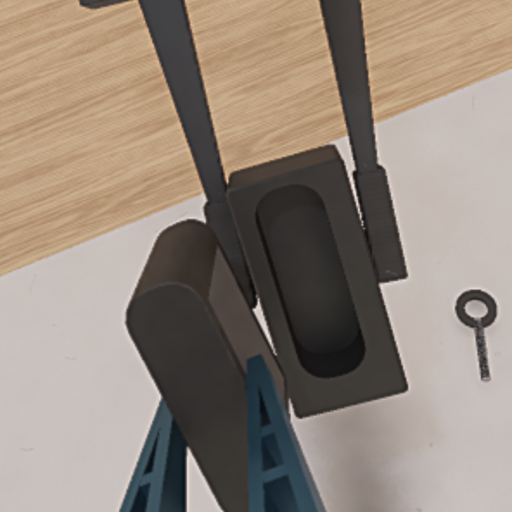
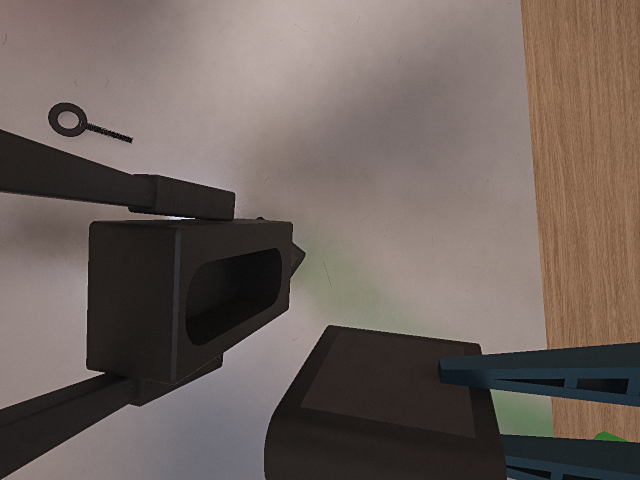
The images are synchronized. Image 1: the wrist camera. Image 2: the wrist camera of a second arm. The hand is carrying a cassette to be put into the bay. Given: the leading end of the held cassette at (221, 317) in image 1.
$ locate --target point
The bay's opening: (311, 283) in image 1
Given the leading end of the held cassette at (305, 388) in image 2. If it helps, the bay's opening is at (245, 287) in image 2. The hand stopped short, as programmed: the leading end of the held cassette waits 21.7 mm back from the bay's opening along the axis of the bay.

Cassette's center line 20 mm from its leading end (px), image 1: (218, 350)
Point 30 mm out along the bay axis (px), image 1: (318, 325)
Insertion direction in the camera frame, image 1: [0.05, -0.18, 0.98]
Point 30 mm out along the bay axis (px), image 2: (344, 298)
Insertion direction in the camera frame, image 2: [-0.97, -0.07, 0.24]
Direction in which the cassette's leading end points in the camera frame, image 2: [-0.97, -0.07, 0.24]
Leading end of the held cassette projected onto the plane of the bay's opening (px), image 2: (233, 376)
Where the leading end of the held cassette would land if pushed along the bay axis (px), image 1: (225, 287)
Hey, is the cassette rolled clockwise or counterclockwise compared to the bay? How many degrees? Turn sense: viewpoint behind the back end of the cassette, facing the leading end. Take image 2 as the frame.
Counterclockwise, 8°
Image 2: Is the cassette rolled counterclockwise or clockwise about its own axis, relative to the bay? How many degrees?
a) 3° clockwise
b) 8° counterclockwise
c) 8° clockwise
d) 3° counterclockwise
b
